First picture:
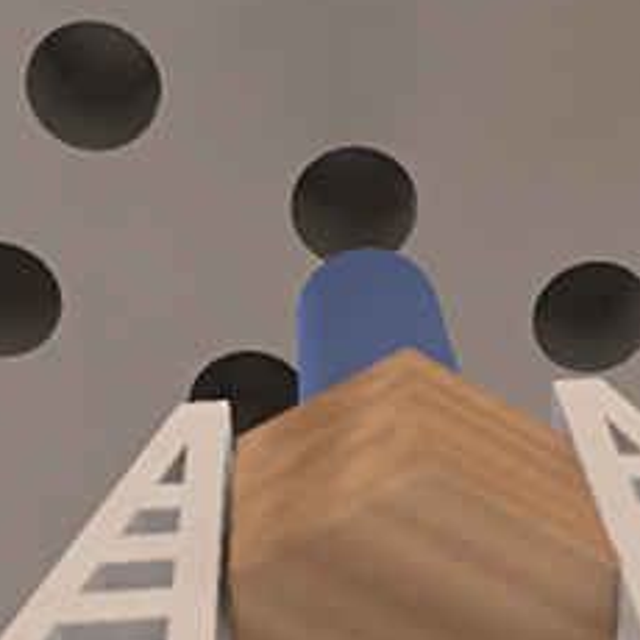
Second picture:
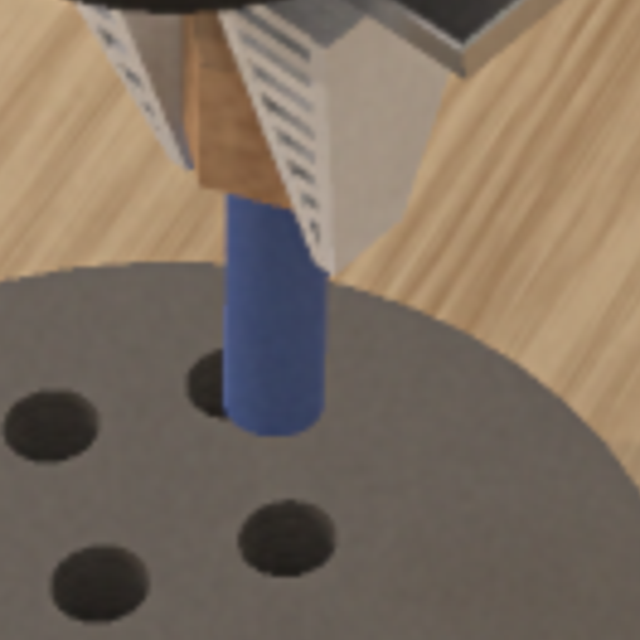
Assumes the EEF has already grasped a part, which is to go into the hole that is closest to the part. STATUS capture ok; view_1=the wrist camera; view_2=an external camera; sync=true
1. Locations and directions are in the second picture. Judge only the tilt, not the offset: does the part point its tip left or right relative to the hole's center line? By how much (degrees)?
left, 5 deg
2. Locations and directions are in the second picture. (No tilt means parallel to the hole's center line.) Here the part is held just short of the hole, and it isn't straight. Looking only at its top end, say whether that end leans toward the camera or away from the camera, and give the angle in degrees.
Away from the camera, 4°
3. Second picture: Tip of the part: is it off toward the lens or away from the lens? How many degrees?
Toward the lens, 4°
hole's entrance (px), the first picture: (354, 207)
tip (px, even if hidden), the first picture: (368, 315)
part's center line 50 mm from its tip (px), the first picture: (402, 530)
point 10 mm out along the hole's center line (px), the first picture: (358, 240)
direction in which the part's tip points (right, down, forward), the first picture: [-0.08, -0.37, 0.93]
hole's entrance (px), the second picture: (287, 538)
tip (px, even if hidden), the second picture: (273, 405)
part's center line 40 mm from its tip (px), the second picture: (278, 194)
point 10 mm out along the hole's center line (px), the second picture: (283, 494)
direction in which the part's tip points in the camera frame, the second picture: [-0.06, 0.68, 0.73]
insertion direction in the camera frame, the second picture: [0.02, 0.62, 0.78]
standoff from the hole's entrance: 29.8 mm
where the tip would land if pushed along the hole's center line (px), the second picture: (287, 538)
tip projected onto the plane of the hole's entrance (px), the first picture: (354, 208)
